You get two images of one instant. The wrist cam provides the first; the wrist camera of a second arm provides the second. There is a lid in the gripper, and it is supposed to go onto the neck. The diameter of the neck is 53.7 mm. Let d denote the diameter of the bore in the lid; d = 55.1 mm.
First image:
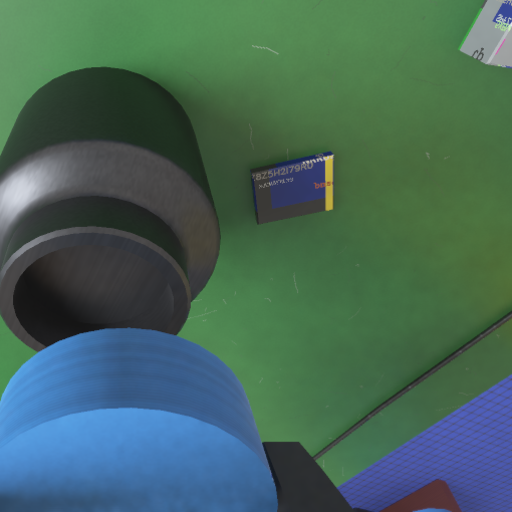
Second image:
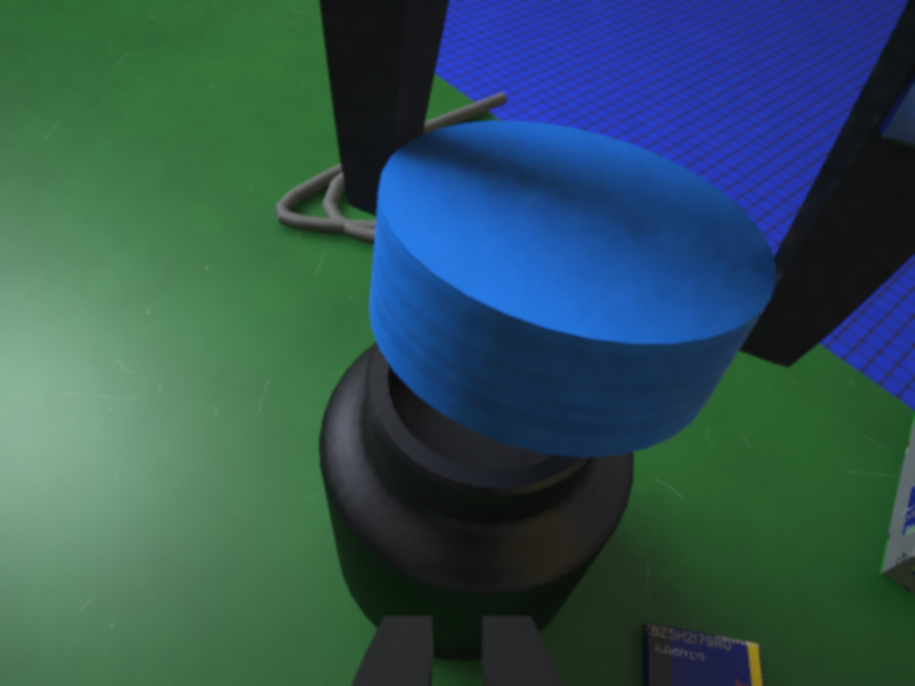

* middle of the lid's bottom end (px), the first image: [124, 428]
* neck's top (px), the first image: [93, 307]
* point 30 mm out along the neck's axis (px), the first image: [86, 404]
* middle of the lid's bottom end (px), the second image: [542, 319]
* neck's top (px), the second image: [490, 377]
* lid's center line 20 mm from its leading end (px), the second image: [575, 216]
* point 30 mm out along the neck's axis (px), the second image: [509, 281]
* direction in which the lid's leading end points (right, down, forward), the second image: [-0.15, 0.73, 0.67]
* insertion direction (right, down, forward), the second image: [-0.08, 0.61, 0.79]
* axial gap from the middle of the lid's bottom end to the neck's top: 31.7 mm
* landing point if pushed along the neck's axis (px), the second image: [514, 417]
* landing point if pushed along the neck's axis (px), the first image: [124, 325]
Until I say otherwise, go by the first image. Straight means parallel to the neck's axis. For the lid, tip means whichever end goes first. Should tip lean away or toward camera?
toward
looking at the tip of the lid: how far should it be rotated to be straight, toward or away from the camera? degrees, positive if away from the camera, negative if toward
-11°
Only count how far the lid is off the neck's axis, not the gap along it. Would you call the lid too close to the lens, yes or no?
No
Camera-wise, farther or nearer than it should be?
Farther
